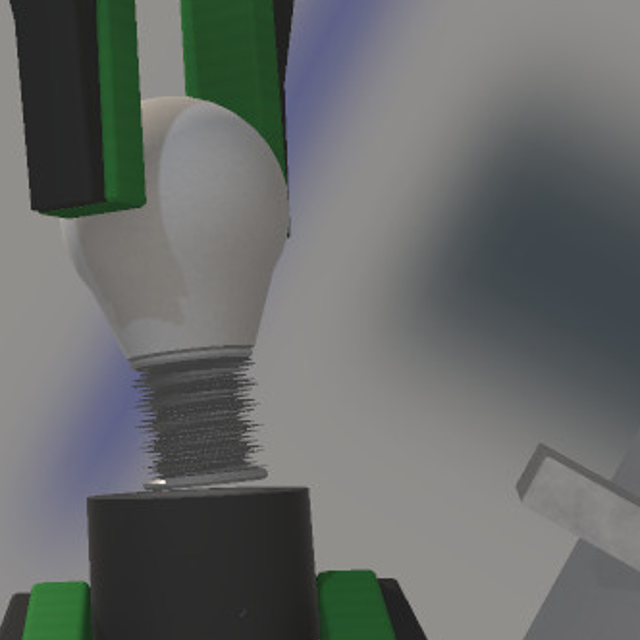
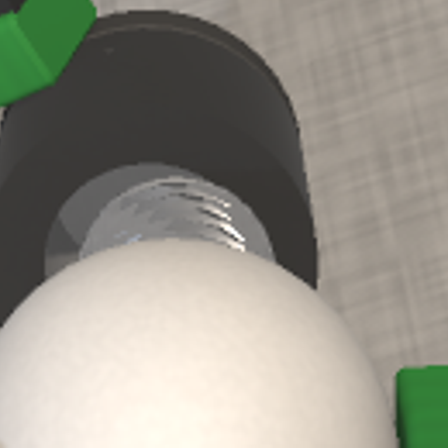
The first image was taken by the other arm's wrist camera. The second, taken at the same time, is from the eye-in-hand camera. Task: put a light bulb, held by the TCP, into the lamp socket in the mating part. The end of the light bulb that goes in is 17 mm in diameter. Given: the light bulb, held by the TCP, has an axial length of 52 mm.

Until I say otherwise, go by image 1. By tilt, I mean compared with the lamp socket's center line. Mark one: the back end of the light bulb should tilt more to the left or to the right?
right
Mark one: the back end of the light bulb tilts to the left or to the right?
left
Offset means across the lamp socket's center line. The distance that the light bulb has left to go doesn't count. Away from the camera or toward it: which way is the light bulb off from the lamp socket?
away
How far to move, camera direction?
2 mm toward the camera.
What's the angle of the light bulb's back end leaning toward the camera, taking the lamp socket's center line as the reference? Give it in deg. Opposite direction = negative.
-1
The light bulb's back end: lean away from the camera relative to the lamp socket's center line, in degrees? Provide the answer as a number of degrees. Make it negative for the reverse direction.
1
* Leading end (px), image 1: (206, 484)
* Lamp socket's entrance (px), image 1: (197, 492)
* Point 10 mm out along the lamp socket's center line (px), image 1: (192, 413)
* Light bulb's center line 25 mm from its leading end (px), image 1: (183, 293)
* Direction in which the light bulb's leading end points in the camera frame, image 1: [0.10, 0.97, -0.24]
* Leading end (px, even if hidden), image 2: (177, 267)
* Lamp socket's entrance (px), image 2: (149, 263)
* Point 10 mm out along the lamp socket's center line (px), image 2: (150, 318)
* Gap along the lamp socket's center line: 1 mm
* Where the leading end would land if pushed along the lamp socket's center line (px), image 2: (177, 263)
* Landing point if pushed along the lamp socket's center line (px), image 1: (206, 491)
